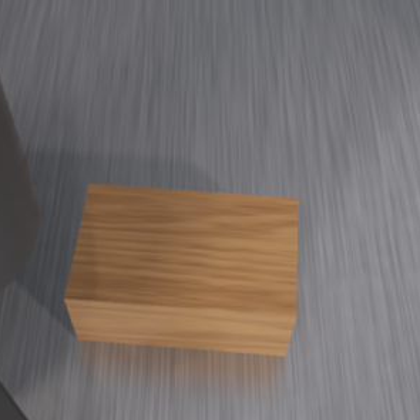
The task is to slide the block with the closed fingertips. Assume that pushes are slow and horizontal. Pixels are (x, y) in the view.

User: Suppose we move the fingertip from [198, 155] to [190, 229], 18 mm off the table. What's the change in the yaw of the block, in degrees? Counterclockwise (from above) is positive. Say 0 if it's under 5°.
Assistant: 0
